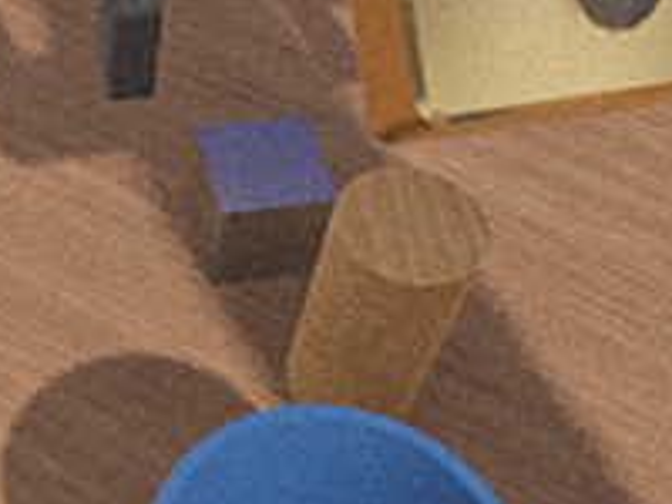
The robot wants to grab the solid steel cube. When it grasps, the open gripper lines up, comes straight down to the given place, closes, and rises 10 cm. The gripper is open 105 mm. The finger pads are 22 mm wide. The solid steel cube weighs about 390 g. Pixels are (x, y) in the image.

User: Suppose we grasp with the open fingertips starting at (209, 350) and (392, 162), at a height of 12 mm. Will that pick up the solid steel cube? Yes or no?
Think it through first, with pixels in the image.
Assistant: Way in: clear.
The fingers overlap it by 25 mm from their tips.
They meet a corner or a slope.
That's too steep for friction to hold.
Answer: No
